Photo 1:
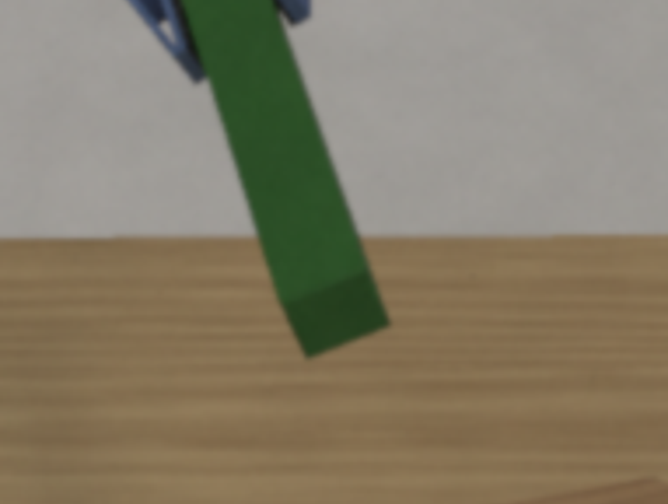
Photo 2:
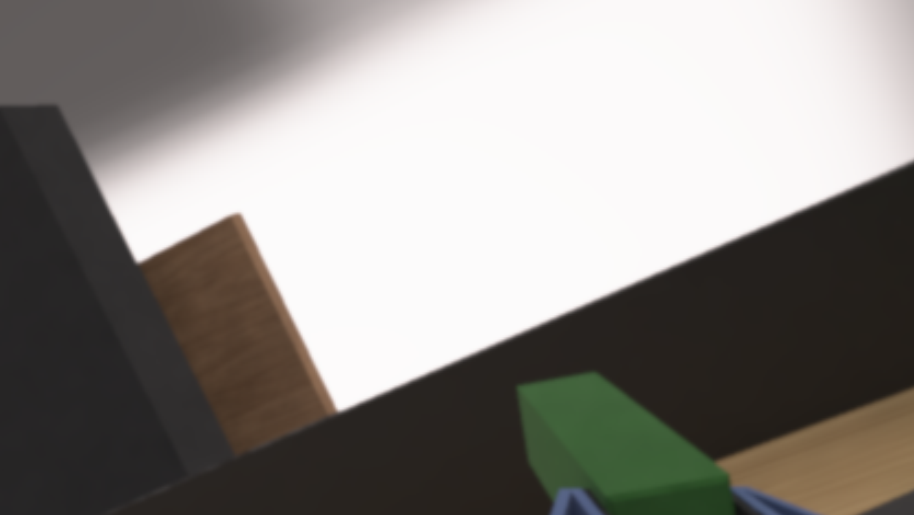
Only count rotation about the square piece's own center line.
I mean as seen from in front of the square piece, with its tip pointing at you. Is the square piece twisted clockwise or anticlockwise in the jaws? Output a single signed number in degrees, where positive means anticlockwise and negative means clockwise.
-10
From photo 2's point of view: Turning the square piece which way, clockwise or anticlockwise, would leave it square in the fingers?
clockwise
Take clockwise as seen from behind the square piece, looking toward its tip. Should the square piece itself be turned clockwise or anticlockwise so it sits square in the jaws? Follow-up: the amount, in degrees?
clockwise, 10°
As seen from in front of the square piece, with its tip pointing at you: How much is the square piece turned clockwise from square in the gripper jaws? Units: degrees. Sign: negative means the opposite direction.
10
